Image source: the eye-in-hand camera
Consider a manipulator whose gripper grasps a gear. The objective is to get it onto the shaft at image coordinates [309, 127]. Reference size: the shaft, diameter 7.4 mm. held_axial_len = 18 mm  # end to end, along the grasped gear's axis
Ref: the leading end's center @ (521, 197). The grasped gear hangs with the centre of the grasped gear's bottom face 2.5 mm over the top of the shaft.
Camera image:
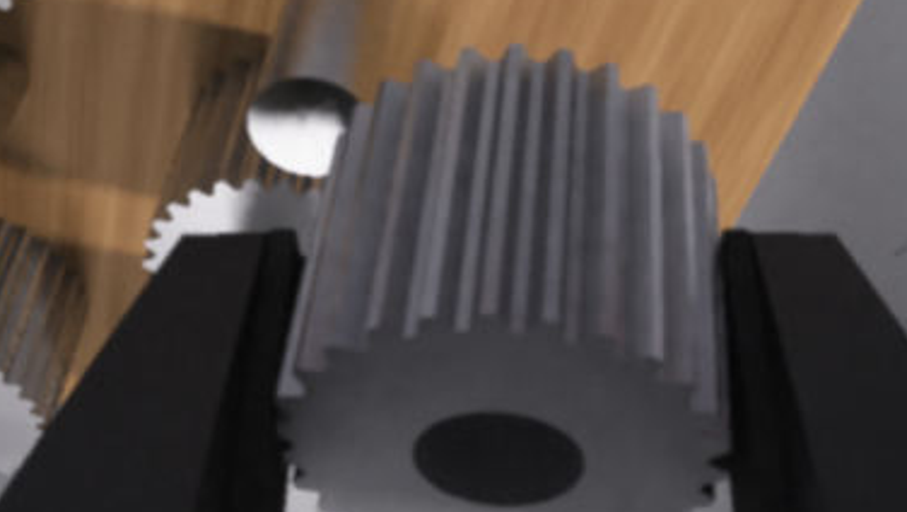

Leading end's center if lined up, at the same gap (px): (303, 154)
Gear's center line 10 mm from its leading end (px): (509, 331)
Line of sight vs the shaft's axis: 40°
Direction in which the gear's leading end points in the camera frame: [0.07, -0.77, 0.64]
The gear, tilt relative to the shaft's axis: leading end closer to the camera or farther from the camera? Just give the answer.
Closer
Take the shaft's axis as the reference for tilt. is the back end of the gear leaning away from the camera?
yes
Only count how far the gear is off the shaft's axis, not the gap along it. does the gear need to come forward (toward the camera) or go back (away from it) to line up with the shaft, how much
forward, 1.1 mm
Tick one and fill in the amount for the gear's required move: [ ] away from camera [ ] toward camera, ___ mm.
Toward camera, 1.1 mm
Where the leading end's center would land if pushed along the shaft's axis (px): (522, 169)
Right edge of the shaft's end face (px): (371, 135)
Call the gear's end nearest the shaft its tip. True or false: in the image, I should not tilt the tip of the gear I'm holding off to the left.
False
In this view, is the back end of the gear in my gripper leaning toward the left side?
Yes
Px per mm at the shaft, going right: 16.9
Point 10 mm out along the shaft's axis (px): (282, 246)
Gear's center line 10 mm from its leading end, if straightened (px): (516, 324)
